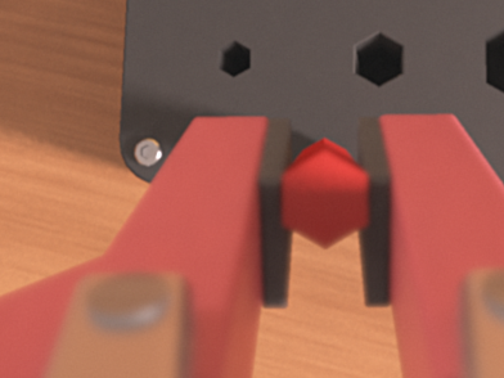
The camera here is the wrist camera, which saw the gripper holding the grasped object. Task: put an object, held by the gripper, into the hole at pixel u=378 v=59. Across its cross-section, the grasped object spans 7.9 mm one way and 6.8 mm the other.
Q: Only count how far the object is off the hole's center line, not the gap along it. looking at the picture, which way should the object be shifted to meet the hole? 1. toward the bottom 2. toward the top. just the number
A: 2
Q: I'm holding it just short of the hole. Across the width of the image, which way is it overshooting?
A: To the left.
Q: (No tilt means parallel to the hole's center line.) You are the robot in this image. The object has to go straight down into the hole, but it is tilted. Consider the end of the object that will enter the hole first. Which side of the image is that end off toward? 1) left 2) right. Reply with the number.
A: 1
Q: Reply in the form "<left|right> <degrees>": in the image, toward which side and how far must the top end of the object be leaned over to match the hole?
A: left 4
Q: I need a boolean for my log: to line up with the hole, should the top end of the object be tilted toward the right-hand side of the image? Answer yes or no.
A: no
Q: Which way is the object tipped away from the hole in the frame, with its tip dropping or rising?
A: rising
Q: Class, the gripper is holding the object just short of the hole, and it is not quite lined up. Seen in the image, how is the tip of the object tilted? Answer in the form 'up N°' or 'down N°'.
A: up 6°
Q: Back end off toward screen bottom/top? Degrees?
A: Toward screen bottom, 6°
